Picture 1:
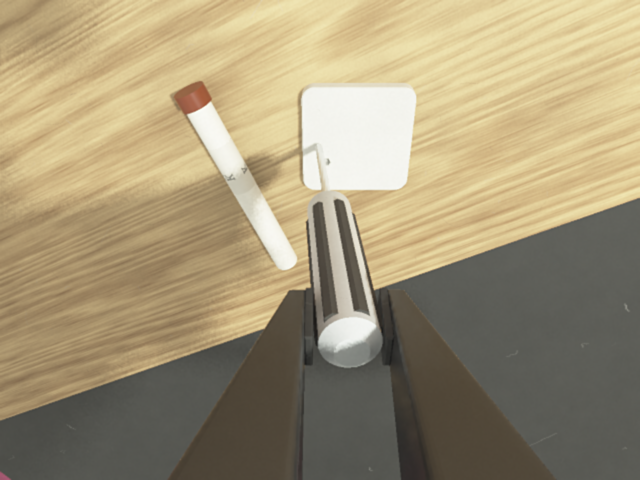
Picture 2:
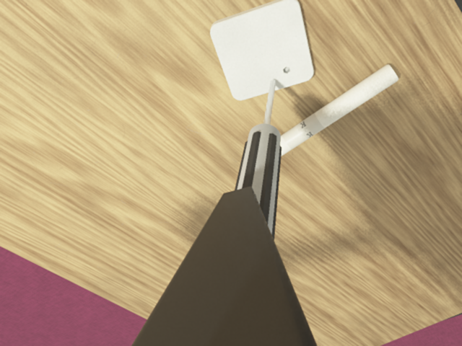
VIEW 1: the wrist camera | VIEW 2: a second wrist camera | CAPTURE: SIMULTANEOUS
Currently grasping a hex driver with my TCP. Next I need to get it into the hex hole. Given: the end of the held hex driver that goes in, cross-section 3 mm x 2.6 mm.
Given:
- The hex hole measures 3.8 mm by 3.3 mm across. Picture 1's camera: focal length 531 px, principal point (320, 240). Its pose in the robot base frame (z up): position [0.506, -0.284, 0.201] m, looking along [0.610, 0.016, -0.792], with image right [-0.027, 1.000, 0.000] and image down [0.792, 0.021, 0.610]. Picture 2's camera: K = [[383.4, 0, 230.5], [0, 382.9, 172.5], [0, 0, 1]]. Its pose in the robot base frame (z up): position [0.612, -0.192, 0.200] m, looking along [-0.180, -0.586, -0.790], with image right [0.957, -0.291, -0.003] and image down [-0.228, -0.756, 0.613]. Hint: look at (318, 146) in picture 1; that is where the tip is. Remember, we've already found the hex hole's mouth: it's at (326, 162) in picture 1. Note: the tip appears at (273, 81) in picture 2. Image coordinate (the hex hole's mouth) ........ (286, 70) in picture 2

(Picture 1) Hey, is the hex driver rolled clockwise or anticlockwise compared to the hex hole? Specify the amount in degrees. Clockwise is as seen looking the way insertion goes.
Can't tell exactly from this view: somewhere between 11° clockwise and 26° anticlockwise. A closer look or another angle would help.
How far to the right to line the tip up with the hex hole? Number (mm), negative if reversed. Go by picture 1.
3
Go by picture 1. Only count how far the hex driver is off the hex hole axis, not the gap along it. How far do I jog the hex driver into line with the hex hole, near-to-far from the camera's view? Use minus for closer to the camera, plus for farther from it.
+8 mm
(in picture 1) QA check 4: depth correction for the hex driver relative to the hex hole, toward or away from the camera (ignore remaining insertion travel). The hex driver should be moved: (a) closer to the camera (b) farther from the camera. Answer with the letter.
b
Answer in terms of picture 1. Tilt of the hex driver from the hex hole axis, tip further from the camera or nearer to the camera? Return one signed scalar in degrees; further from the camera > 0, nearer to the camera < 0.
8
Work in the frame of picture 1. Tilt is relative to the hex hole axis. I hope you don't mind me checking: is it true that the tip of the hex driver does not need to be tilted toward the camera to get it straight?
No
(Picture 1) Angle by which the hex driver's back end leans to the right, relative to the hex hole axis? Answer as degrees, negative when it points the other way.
3
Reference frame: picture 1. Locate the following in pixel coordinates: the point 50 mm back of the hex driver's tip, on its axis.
(327, 199)
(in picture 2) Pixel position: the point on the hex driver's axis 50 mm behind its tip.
(266, 128)
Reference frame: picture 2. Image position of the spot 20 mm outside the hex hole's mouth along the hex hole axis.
(291, 86)
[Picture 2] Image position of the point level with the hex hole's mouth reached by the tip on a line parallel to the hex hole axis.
(272, 80)
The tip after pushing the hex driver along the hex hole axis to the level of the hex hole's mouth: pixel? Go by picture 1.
(318, 144)
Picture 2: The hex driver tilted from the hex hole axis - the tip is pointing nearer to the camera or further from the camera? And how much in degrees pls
further, 3°
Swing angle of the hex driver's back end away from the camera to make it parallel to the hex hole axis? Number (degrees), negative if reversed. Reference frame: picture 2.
3
